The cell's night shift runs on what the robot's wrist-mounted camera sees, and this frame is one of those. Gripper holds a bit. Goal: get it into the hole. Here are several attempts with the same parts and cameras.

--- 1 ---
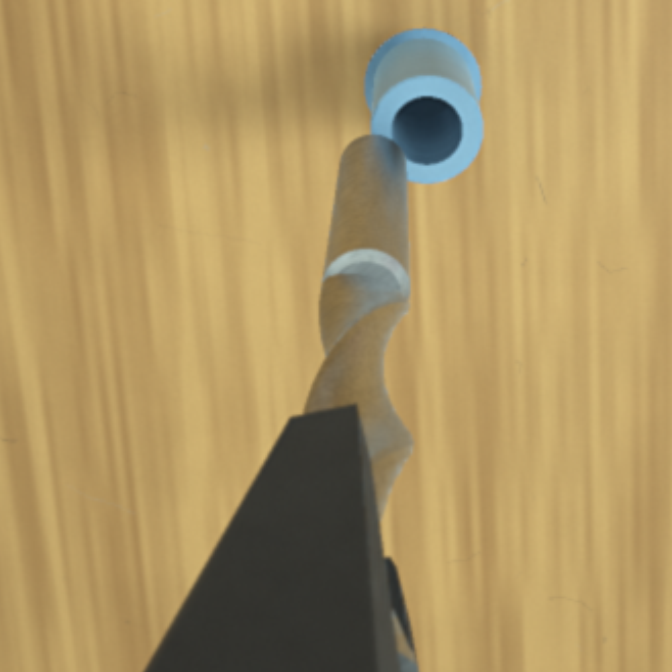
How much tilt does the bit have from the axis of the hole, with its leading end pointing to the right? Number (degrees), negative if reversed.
0
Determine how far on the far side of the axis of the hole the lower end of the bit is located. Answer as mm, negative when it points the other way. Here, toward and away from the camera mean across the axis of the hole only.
6
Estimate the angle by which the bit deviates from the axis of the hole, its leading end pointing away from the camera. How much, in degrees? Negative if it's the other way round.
0

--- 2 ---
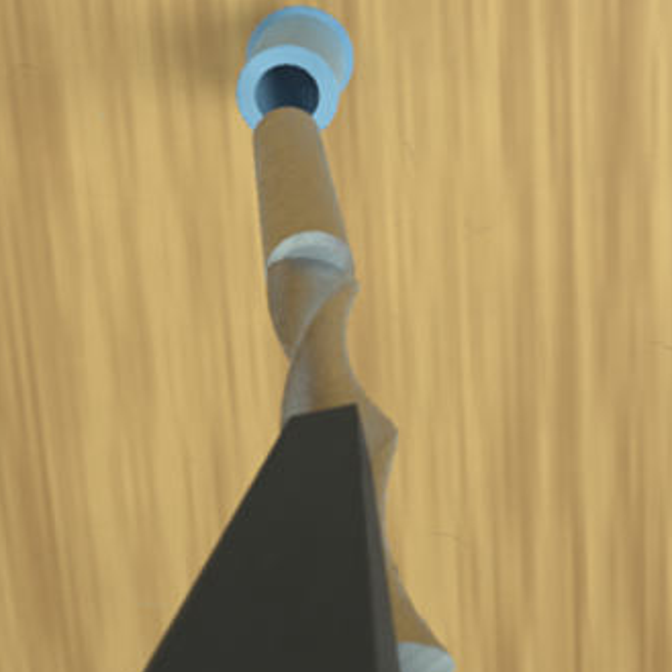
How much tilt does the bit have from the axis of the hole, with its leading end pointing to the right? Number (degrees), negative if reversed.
-10
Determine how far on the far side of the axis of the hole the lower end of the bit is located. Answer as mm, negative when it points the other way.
0
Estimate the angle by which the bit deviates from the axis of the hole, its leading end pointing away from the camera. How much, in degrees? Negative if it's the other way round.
0

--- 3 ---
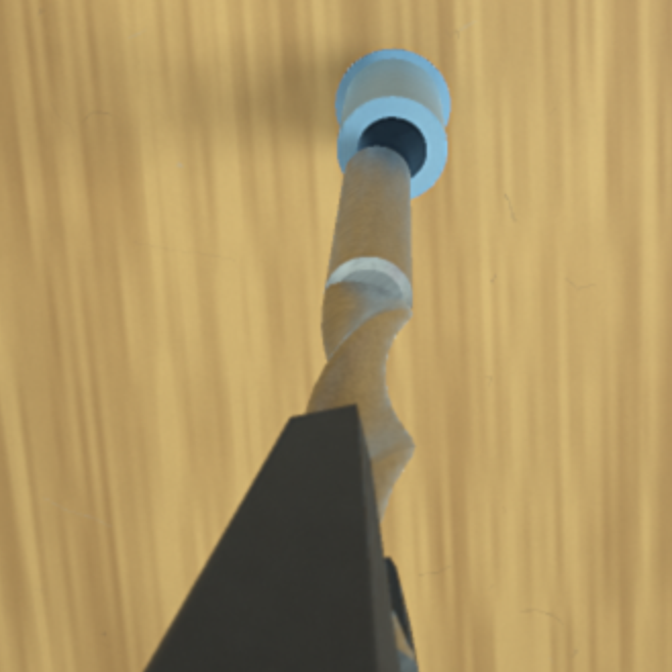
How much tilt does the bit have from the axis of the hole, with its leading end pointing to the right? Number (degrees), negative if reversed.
0
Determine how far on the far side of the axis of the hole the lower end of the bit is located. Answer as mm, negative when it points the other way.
4
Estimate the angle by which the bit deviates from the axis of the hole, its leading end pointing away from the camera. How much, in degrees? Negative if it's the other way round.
1

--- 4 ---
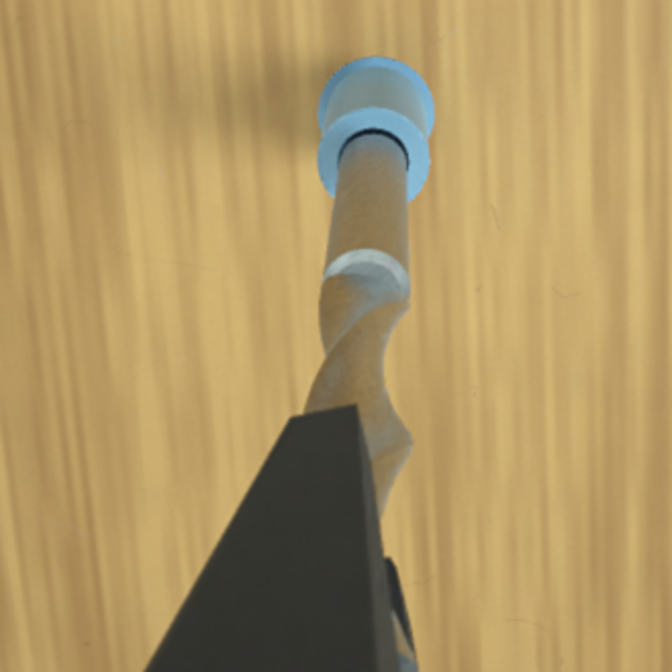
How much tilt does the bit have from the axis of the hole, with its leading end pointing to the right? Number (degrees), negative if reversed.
0
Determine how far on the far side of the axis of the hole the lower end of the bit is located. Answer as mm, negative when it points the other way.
0
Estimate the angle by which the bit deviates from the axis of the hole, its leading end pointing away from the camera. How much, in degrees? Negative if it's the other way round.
0

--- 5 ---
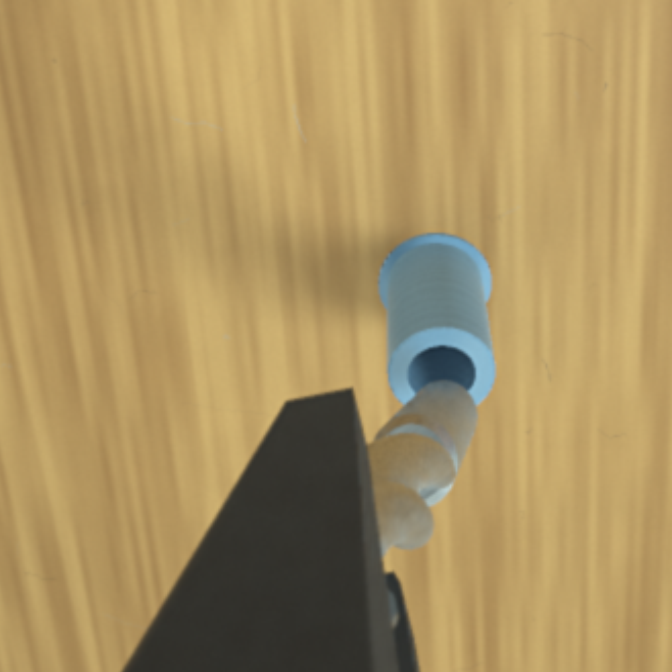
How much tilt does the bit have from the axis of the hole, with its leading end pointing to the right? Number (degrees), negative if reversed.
5
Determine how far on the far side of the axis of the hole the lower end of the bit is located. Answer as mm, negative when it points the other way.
0
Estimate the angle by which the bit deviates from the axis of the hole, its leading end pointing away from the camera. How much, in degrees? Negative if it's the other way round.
34

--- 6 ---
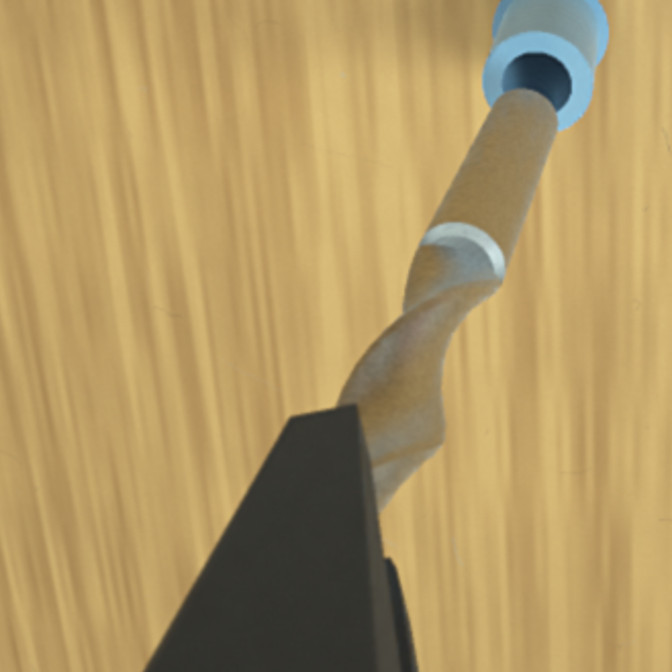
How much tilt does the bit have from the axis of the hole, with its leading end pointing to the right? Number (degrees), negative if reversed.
4
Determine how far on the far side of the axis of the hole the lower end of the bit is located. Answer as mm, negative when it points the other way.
2
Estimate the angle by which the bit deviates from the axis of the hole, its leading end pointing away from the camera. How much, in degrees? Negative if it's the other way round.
0

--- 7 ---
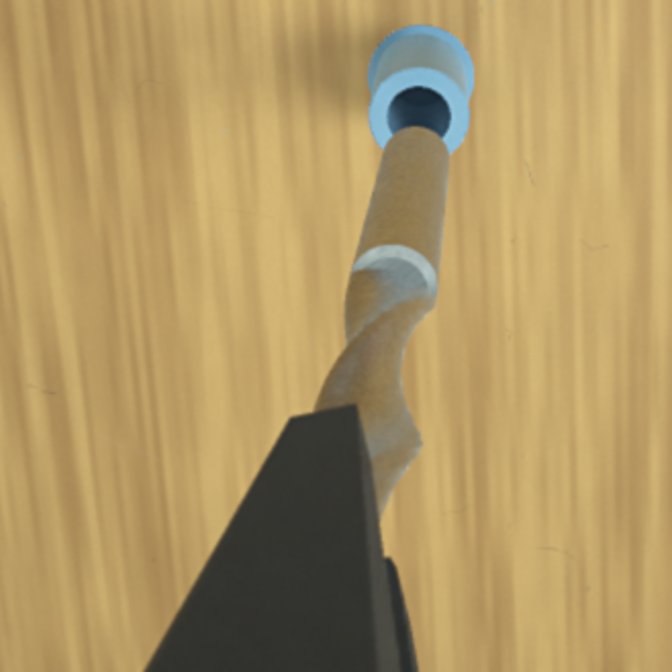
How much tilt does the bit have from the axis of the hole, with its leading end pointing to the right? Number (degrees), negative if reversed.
3
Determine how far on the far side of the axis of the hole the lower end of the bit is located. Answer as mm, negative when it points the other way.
0
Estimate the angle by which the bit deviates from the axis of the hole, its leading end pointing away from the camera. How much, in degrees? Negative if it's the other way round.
-1

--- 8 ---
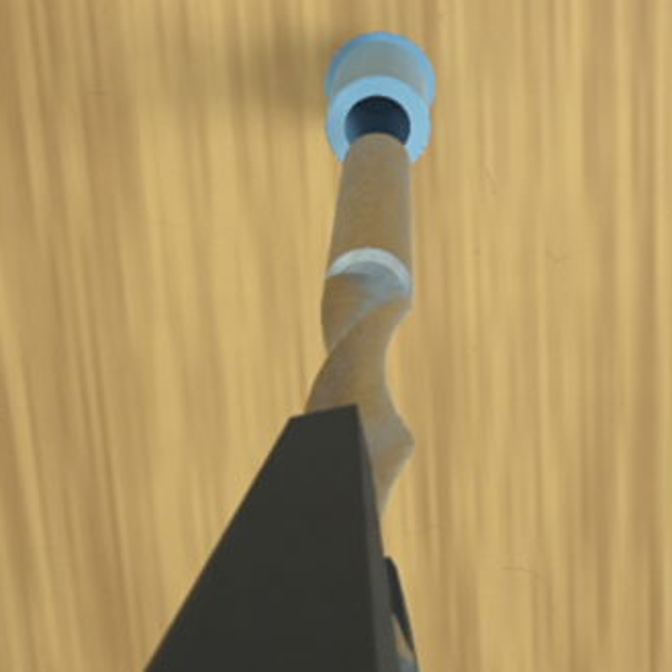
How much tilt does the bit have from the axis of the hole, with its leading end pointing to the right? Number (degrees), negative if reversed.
0
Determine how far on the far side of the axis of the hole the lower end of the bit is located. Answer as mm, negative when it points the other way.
2
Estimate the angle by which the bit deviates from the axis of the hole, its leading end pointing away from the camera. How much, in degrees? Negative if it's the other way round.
0
